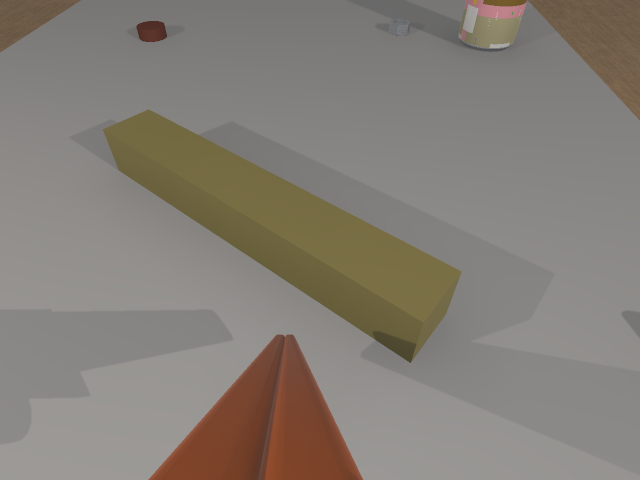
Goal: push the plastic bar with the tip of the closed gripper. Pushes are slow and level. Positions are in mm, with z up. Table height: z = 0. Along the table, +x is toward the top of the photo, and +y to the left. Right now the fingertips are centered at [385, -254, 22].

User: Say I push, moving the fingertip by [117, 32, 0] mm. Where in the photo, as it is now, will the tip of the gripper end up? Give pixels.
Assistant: [240, 159]

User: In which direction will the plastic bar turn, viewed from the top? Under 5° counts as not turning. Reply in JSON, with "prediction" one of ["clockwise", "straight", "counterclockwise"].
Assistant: {"prediction": "straight"}

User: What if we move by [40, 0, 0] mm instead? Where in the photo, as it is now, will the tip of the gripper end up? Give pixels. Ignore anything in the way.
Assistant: [290, 262]
